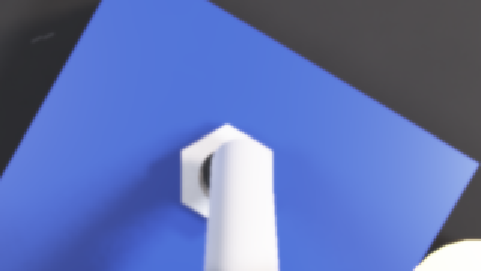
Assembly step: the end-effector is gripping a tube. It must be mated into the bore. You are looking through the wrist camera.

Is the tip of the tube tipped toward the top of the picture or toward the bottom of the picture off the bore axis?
Up

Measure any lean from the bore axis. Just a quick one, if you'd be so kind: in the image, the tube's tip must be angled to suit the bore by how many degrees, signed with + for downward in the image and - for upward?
+22.9°

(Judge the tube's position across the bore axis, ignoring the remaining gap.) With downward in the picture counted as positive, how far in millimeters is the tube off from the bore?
-3.0 mm

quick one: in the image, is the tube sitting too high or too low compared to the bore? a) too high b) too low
a

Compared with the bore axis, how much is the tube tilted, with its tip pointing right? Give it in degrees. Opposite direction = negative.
0.5

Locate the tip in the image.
[241, 164]

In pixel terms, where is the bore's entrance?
[227, 176]

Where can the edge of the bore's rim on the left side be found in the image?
[198, 176]

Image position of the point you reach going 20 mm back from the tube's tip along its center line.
[241, 209]
